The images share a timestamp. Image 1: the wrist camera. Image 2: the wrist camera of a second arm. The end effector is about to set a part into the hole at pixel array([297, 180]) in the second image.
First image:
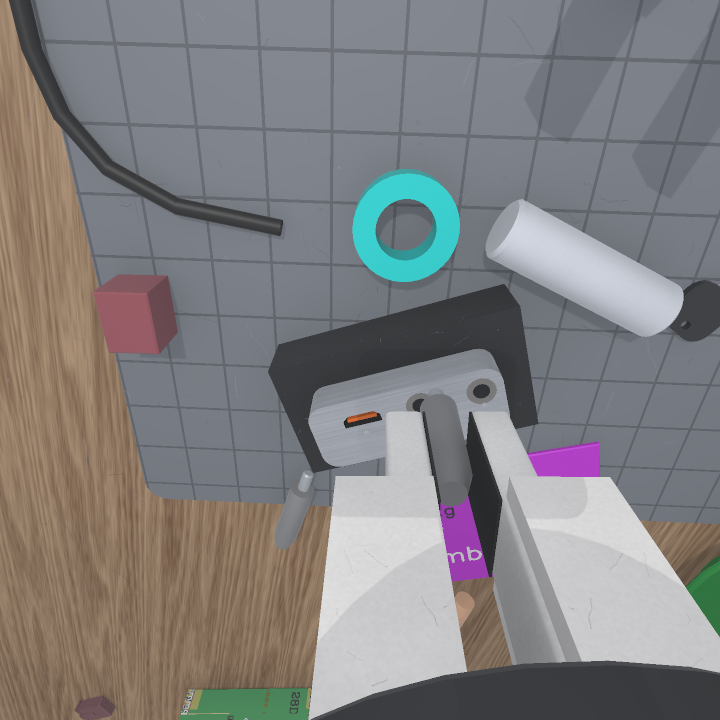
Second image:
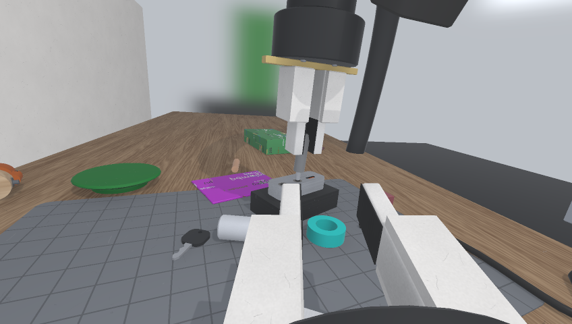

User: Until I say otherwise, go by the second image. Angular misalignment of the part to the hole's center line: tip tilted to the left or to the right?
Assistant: Left
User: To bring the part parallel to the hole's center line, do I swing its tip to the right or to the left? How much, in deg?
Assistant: 3.6 degrees right
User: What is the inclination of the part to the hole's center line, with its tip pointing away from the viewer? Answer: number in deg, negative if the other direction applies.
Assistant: 1.9
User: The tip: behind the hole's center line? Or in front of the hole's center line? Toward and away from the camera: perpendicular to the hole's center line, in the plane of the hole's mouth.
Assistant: In front
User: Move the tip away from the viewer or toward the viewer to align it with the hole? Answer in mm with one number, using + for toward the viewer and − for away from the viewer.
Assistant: -8.9
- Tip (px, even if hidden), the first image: x=435, y=394
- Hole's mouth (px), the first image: x=420, y=405
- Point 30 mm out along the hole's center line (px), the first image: x=428, y=459
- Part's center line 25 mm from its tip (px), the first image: x=442, y=433
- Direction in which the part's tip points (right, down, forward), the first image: [0.07, -0.43, 0.90]
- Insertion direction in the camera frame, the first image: [0.03, -0.48, 0.88]
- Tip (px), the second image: x=297, y=179
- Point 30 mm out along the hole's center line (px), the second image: x=299, y=155
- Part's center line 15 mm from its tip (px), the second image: x=299, y=167
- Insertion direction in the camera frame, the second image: [-0.07, 0.96, 0.27]
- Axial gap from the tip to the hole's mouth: 4.3 mm
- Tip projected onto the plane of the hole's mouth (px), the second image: x=297, y=183
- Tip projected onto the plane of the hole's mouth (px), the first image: x=434, y=387
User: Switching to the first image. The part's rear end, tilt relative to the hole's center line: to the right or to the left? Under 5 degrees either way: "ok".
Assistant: ok
